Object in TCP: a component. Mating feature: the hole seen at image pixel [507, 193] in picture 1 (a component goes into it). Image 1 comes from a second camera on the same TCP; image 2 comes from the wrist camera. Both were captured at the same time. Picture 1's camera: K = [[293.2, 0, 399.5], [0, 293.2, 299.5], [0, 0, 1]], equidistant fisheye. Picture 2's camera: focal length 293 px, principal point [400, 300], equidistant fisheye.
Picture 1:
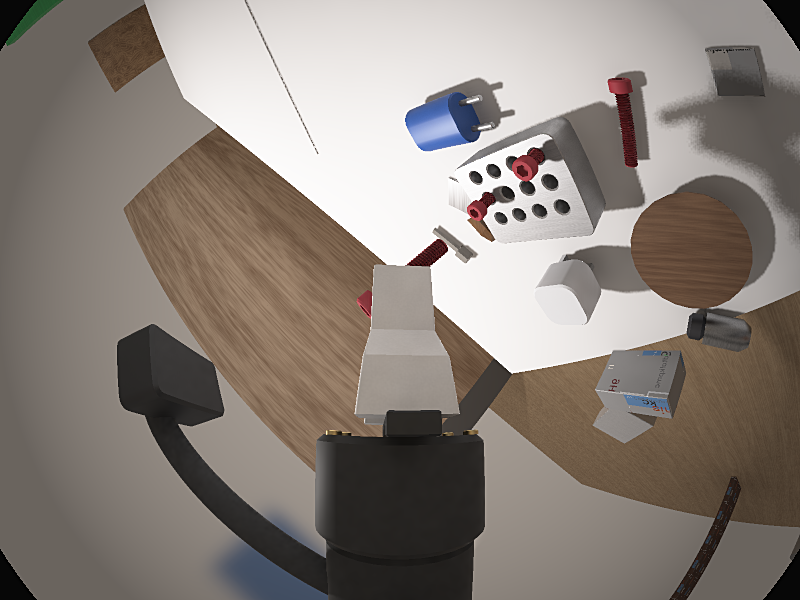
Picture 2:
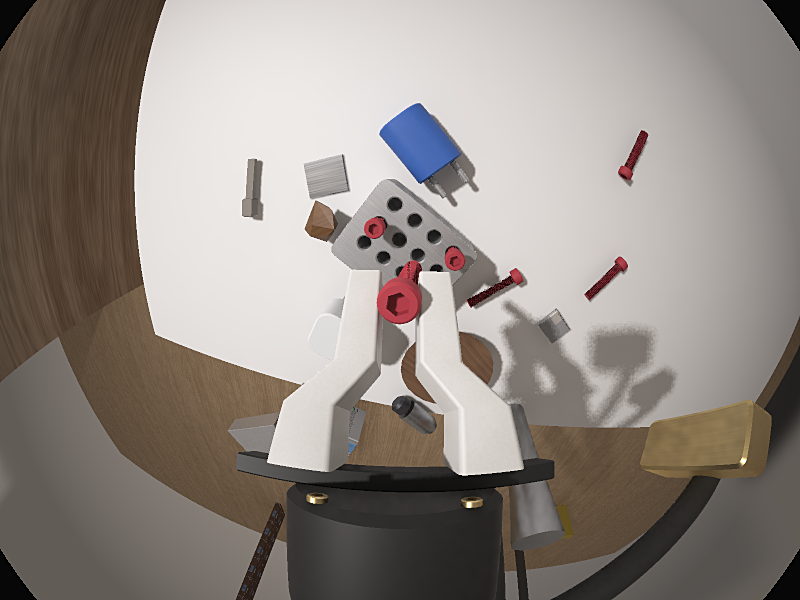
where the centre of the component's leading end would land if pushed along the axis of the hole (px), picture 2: [419, 237]
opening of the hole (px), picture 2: [398, 239]
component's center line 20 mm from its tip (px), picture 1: [411, 271]
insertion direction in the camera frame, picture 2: [0.11, -0.40, 0.91]
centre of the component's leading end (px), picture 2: [413, 269]
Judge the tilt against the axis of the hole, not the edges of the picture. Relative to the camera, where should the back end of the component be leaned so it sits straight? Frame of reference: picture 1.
Toward the camera
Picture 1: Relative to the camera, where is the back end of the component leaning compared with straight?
Away from the camera
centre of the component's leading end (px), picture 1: [442, 245]
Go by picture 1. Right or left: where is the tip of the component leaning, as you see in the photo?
right
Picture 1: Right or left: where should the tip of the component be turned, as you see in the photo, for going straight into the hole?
left
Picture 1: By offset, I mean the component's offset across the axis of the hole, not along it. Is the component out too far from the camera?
No
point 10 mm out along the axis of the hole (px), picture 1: [499, 201]
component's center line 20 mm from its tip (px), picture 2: [408, 280]
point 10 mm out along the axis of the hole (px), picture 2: [397, 243]
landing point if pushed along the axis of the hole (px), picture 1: [509, 175]
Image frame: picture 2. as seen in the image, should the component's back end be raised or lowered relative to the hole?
it should be lowered.
